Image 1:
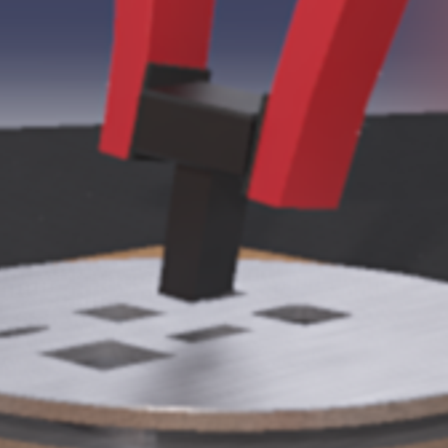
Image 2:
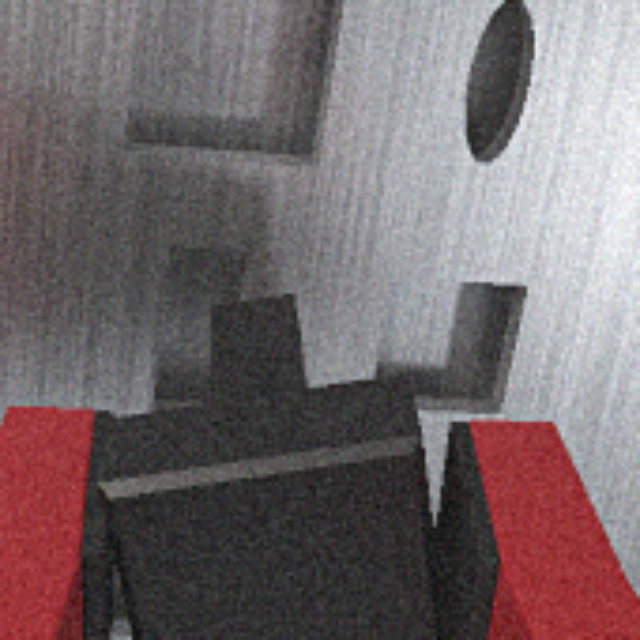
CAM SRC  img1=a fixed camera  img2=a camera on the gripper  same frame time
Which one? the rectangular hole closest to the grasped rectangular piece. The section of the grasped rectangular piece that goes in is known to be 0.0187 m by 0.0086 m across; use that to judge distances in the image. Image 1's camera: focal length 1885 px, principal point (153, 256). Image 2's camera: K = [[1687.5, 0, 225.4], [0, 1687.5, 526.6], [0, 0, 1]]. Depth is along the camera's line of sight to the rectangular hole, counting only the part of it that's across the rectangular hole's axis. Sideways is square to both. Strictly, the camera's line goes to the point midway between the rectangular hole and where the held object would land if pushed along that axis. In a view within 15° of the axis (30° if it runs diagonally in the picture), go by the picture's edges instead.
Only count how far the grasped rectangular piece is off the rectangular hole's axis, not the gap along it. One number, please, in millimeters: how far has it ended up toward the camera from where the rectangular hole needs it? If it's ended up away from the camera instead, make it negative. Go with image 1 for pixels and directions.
-5.5 mm
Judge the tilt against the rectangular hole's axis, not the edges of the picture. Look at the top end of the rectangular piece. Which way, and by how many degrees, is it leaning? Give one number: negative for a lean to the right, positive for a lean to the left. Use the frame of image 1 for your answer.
-7.4°
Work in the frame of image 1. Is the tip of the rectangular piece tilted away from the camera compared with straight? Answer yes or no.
yes
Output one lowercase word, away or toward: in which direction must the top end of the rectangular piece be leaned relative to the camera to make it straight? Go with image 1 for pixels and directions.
away
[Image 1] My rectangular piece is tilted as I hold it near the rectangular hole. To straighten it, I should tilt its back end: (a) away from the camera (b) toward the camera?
a
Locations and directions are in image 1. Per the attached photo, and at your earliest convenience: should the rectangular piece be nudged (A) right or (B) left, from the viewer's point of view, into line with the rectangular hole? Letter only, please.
A
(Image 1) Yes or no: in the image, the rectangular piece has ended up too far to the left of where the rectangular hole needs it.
Yes
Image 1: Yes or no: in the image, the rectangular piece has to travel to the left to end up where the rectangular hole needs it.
No
